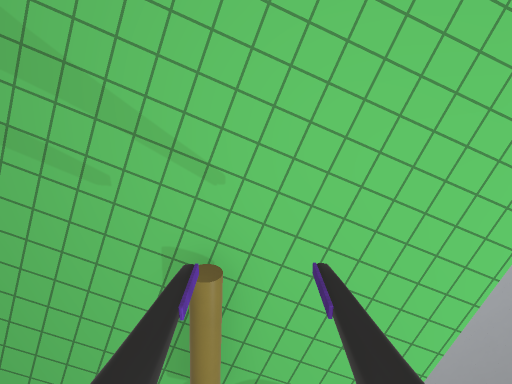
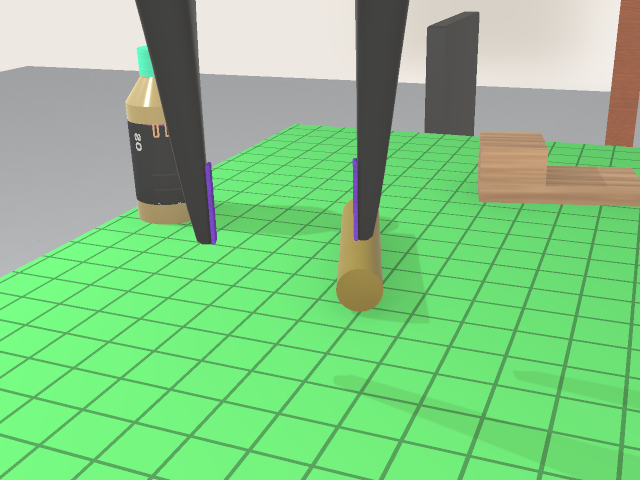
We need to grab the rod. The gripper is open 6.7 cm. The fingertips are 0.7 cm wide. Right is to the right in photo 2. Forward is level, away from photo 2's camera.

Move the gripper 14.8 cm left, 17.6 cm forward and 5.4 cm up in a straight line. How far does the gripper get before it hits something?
All the way
